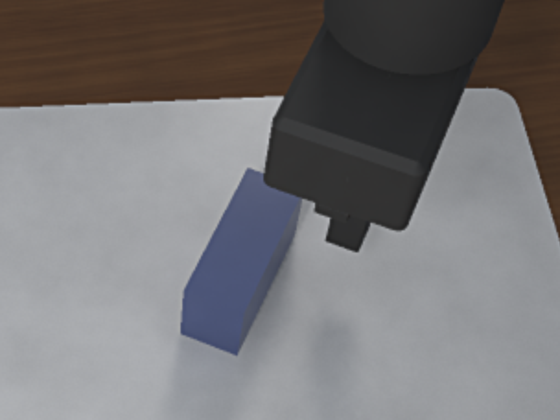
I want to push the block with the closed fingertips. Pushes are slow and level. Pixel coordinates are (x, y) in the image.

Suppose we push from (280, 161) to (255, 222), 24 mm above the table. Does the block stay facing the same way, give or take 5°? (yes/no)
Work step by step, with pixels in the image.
In the image, it goes mostly down.
The center of mass is at (242, 260). Projected to the push's height, it's at (243, 253).
The push's line passes through the center of mass.
Pushing down, through the center of mass, slides it with almost no turn.
Answer: yes
